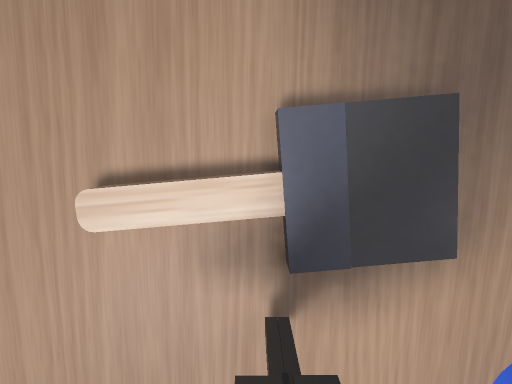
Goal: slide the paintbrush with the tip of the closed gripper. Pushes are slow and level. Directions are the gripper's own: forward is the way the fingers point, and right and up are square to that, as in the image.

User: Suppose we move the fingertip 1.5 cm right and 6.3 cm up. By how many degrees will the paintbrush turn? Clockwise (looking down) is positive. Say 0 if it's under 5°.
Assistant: 0

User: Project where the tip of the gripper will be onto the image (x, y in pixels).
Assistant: (313, 186)

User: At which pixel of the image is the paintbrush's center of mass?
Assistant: (308, 189)

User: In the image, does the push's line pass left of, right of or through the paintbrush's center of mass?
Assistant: Through it
